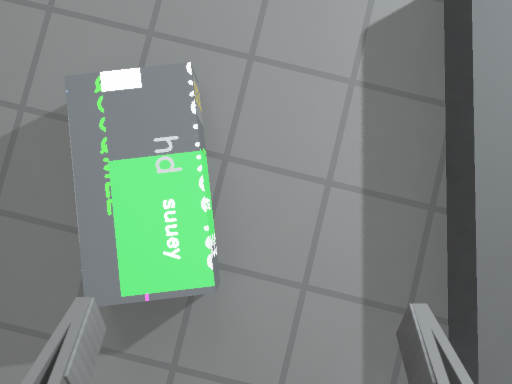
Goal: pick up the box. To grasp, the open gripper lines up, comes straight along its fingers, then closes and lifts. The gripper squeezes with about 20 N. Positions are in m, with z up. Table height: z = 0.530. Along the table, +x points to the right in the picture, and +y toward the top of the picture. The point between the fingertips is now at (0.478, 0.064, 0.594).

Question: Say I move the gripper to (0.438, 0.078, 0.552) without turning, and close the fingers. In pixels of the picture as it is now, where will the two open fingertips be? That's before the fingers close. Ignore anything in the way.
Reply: (34, 247) and (253, 251)

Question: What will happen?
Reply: It's held firmly, and lifts cleanly.

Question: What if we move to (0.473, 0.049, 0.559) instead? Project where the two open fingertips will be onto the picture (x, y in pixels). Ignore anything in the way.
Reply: (120, 333) and (352, 338)

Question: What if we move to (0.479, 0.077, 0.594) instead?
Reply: (104, 263) and (403, 269)

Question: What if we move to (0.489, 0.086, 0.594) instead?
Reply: (142, 229) and (440, 235)

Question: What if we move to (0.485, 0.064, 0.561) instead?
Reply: (155, 291) and (388, 296)
